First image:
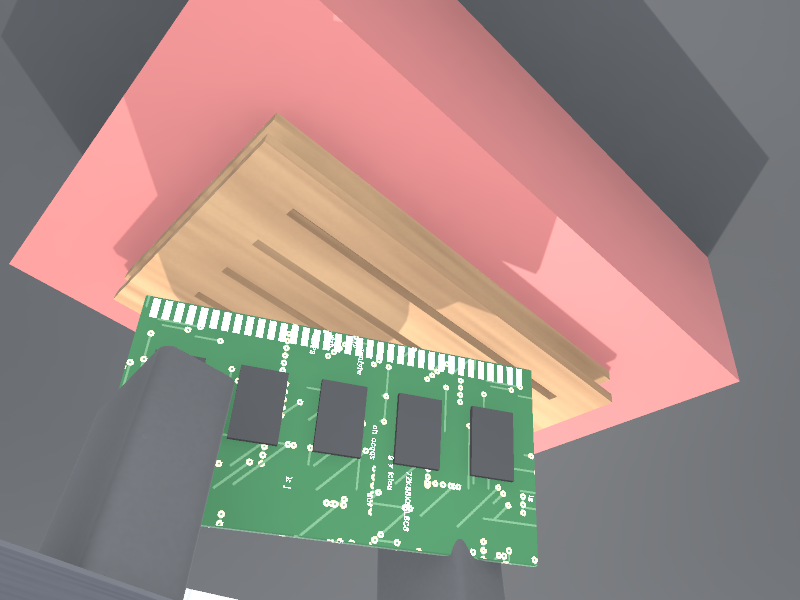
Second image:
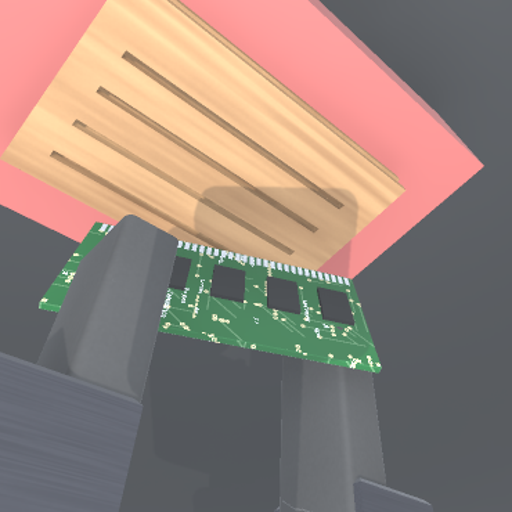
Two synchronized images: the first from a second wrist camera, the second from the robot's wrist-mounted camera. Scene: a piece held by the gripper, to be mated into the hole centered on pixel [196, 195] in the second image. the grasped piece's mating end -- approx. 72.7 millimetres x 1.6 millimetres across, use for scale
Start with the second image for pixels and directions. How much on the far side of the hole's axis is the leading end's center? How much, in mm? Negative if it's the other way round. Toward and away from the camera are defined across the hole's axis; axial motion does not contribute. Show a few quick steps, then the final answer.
The second image: leading end at [229, 253], hole at [196, 195]
The first image: leading end at [350, 336], hole at [400, 338]
Let g be the gap along the axis, d the offset away from the second image's camera, and s the offset to the right in the second image
s ≈ 9.4 mm
In the second image it looks 15.6 mm out along the axis: 0.57 g + 0.82 d - 0.05 s = 15.6
In the first image it looks 1.0 mm out along the axis: 0.79 g - 0.61 d - 0.01 s = 1.0
Solving: g = 10.7 mm, d = 12.1 mm
Answer: 12.1

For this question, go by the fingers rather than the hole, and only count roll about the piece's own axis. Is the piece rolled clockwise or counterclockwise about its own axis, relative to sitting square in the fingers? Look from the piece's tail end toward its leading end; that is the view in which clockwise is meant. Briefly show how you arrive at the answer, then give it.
Across its leading end, its midline runs from [101, 225] to [346, 279]
Square in the fingers, that would run from [121, 180] to [322, 316]
So it's rolled about 24° counterclockwise
Answer: counterclockwise

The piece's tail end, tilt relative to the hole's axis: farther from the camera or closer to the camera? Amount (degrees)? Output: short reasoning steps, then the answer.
Leading end at [229, 253]
30 mm back along its center line: [222, 322]
If it were straight, that would be at [231, 341]
The difference has a component of 17.6 px closer to the camera
At about 3.02 px/mm, that's 17.6 / 3.02 = 5.8 mm
Its tail end leans asin(5.8 / 30) = 11° that way, so its leading end points farther from the camera
Answer: 11 degrees closer

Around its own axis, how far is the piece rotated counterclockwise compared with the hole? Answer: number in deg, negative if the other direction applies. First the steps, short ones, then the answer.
Across its leading end, its midline runs from [101, 225] to [346, 279]
Matched to the hole, that would run from [122, 179] to [321, 317]
So it's rolled about 24° counterclockwise
Answer: 24

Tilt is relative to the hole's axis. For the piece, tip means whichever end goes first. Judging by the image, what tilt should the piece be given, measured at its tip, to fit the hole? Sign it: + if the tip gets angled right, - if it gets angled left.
-4°

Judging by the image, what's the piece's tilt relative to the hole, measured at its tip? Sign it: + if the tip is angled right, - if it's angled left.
4°
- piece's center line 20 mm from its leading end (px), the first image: [338, 441]
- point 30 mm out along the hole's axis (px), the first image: [380, 469]
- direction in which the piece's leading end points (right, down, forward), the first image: [0.07, -0.87, 0.49]
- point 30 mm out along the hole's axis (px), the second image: [191, 269]
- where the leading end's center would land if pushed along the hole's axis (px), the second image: [228, 229]
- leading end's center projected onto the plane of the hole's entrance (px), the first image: [359, 293]
